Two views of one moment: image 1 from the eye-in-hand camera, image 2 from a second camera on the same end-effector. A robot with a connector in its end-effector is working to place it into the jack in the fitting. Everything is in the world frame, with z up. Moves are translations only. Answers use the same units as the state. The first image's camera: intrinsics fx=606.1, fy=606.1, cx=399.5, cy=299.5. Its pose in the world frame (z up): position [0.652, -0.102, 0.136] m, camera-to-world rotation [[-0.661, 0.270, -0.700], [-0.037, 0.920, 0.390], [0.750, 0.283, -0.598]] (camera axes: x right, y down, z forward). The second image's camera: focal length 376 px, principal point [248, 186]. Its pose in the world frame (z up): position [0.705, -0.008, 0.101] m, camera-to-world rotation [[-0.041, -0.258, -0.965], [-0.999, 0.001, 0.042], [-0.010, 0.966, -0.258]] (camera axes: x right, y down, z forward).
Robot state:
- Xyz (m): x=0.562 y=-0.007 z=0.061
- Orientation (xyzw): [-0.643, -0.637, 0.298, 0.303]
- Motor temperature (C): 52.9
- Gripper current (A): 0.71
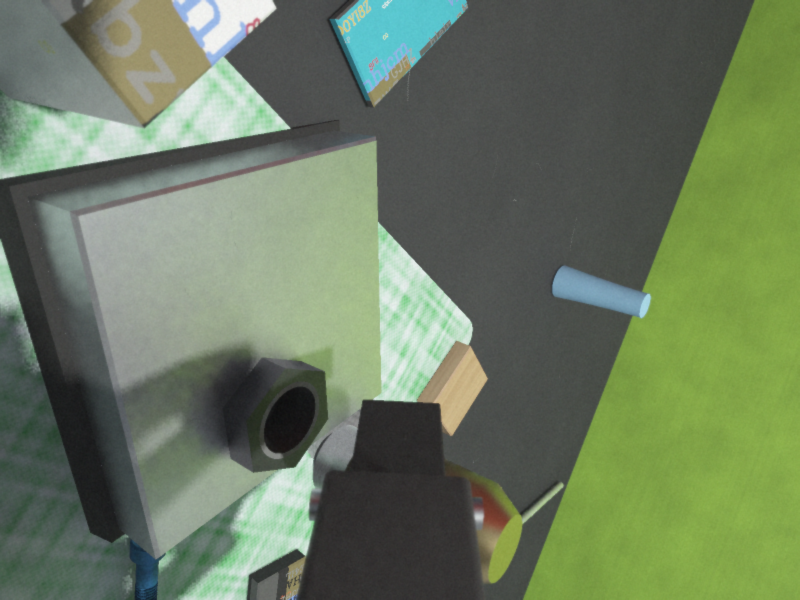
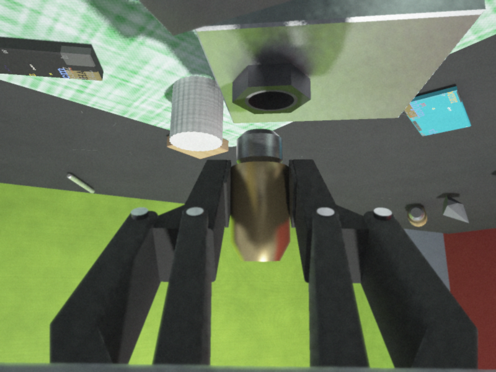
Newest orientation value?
[-0.643, -0.637, 0.298, 0.303]
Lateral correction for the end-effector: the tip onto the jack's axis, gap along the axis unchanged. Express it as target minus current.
x=0.000 y=-0.005 z=0.000
